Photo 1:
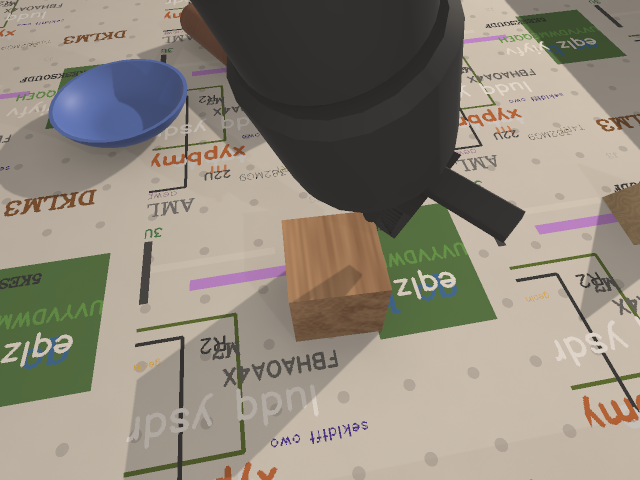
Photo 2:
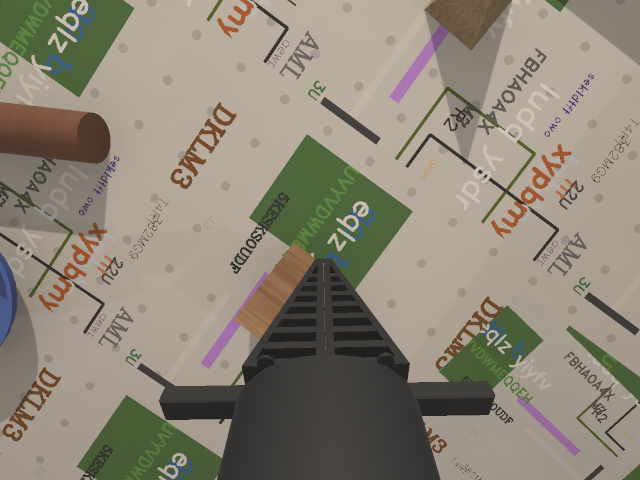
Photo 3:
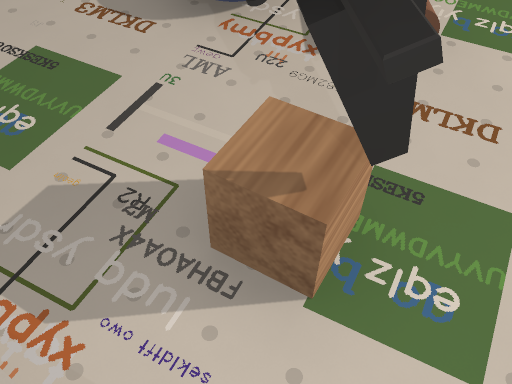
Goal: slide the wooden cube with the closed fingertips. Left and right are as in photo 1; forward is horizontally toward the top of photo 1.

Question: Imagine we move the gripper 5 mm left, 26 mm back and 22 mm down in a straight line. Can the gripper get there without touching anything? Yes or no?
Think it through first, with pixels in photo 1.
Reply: Path of the gripper's tip: [395, 224] to [385, 291]
Height above the table: 63 mm to 41 mm
After 16 mm, a finger hits the wooden cube at [378, 263].
Answer: No
